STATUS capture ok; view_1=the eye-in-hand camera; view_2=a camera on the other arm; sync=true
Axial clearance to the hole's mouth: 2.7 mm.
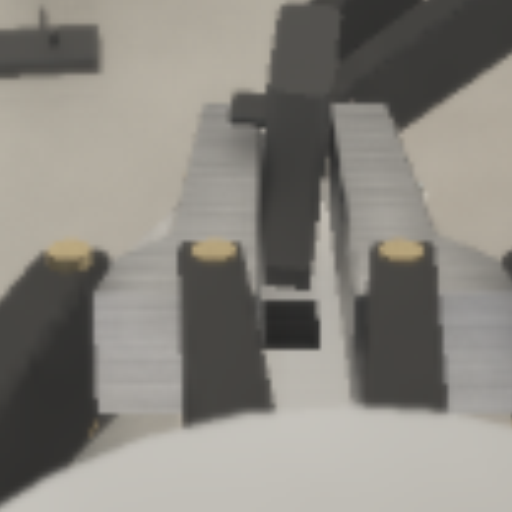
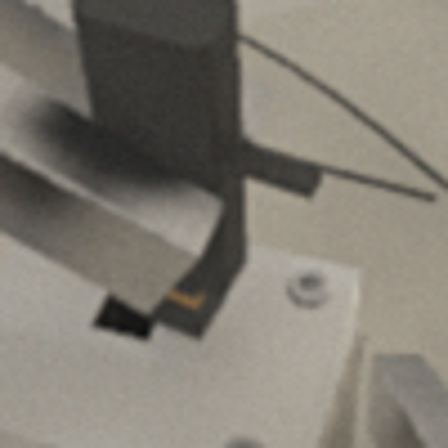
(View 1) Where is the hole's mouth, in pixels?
(290, 324)
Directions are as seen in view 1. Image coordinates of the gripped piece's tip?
(287, 267)
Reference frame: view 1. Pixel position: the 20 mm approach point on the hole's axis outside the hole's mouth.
(297, 250)
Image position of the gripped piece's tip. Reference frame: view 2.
(188, 311)
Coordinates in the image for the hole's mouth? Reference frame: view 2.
(130, 310)
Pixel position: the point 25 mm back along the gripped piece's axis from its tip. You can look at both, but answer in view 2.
(173, 182)
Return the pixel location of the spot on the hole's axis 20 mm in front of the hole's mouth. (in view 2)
(112, 214)
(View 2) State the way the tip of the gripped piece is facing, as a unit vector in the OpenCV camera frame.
[0.11, 0.58, 0.81]
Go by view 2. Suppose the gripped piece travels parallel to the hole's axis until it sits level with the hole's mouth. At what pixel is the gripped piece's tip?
(190, 322)
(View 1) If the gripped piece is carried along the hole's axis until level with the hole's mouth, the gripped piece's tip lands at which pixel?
(286, 277)
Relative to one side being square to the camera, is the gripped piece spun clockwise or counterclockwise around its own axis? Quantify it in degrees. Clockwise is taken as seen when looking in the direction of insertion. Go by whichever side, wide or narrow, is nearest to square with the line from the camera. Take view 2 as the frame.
33° clockwise
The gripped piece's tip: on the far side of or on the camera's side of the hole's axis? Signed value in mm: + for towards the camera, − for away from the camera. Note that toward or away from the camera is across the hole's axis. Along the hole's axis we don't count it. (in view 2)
3.5
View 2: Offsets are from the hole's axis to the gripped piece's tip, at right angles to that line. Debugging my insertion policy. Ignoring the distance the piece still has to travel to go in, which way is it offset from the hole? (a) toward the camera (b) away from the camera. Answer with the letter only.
a
